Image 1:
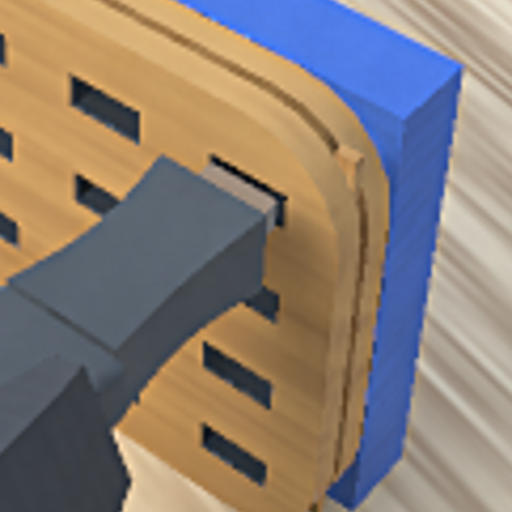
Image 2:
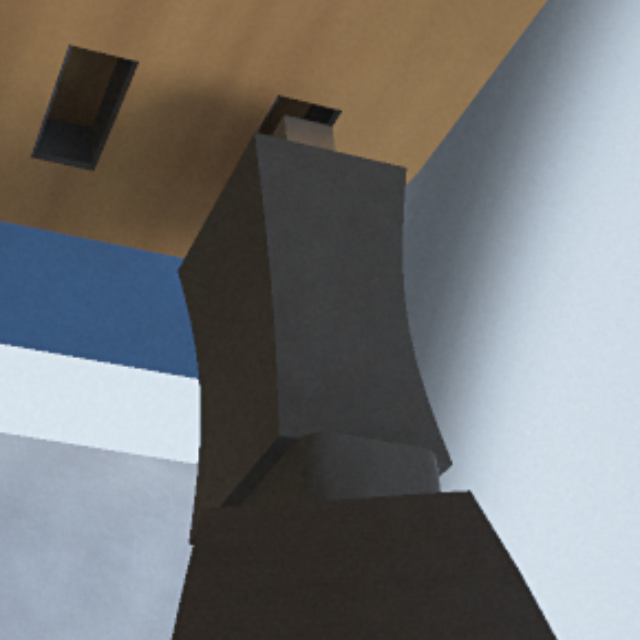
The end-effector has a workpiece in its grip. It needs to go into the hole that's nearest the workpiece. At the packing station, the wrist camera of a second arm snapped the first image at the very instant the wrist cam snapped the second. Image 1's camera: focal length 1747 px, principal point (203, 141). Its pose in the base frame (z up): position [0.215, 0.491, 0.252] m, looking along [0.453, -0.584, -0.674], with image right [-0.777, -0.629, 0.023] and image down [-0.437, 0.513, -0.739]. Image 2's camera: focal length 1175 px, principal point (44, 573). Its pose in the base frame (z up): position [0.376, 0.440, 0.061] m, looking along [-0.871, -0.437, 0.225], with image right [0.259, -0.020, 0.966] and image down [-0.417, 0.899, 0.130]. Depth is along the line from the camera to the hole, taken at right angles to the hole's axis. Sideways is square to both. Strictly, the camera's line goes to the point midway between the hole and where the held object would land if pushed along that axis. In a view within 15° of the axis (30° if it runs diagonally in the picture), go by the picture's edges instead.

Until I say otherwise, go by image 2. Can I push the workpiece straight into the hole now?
Yes. It's lined up and straight, so slide it straight in.

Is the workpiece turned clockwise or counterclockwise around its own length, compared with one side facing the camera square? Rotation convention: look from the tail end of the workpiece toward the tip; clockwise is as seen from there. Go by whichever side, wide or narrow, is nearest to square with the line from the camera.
clockwise

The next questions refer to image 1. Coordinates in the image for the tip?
(244, 193)

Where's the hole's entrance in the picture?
(247, 191)

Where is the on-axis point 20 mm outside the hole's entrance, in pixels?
(144, 280)

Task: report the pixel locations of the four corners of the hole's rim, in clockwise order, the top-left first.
(212, 156), (284, 197), (282, 226), (211, 185)

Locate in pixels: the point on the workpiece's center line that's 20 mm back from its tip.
(140, 283)

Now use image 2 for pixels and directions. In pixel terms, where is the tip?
(280, 164)

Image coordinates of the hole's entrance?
(278, 156)

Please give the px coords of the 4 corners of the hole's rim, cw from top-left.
(280, 99), (336, 113), (277, 207), (225, 196)

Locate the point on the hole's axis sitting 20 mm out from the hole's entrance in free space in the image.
(295, 344)

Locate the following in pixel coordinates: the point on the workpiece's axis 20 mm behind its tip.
(297, 353)

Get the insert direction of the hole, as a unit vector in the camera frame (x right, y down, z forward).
[0.02, -0.90, 0.44]

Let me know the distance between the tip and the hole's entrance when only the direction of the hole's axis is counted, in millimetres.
1

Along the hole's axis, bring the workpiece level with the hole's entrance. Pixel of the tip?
(279, 157)

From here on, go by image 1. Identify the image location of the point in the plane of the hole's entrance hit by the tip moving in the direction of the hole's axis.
(247, 190)
